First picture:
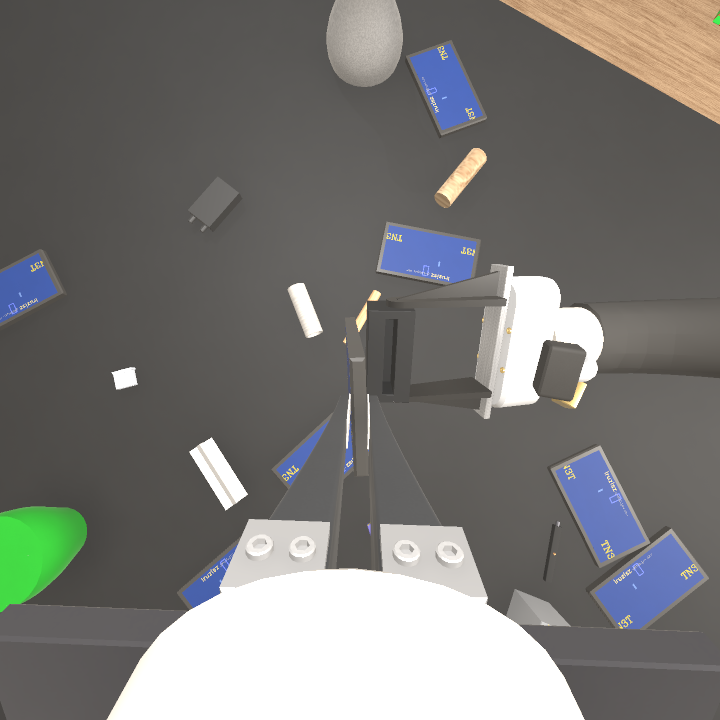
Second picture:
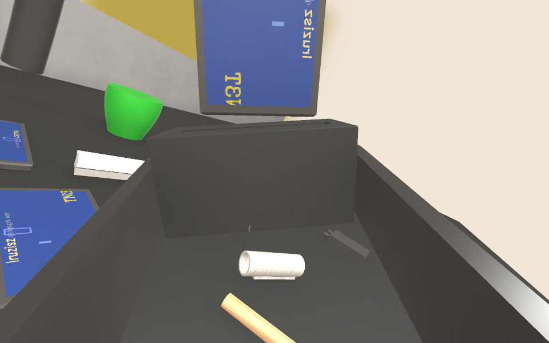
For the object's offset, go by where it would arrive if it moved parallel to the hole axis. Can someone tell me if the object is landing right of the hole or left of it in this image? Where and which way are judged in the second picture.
It's landing right of it.
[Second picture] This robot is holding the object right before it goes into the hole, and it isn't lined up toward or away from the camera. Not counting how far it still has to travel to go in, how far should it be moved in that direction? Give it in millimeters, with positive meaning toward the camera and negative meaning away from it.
+29 mm
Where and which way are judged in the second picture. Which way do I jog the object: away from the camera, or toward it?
toward
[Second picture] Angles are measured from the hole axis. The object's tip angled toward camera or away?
away
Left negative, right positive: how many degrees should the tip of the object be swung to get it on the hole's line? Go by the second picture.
5°
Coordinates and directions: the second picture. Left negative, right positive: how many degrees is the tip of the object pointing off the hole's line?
-5°
